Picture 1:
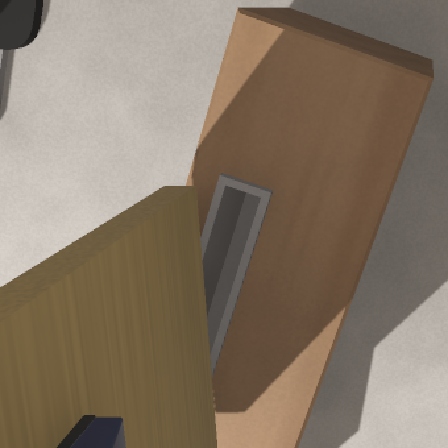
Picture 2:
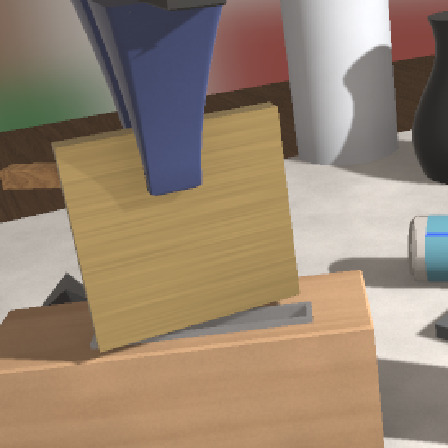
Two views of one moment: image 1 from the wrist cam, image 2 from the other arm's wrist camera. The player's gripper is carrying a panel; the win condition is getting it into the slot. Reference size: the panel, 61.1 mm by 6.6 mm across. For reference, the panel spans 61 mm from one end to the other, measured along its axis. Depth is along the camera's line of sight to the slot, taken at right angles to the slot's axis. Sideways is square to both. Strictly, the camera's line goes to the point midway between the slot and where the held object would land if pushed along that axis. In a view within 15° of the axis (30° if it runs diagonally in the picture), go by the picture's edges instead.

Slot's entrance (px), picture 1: (203, 318)
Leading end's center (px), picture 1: (192, 321)
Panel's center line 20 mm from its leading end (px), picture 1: (148, 375)
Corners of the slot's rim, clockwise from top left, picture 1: (225, 185), (260, 197), (182, 440), (150, 430)
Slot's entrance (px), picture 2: (204, 322)
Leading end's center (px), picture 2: (202, 317)
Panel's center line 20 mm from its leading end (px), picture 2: (192, 258)
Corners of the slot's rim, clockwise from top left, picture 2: (102, 328), (305, 304), (306, 315), (97, 340)
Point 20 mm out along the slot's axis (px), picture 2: (194, 262)
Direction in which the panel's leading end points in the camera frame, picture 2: [0.07, 0.93, 0.36]
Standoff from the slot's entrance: 2 mm
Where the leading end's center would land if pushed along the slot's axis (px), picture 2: (203, 324)
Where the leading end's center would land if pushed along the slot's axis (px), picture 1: (196, 316)
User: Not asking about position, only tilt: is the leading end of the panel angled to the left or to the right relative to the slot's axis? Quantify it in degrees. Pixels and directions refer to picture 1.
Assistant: 1.4° right
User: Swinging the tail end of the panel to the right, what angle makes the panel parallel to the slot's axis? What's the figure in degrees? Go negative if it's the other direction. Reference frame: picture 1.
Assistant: 1.4
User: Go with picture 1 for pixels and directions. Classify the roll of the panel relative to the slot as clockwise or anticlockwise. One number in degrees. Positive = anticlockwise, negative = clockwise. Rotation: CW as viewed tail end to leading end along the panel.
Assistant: 20.4
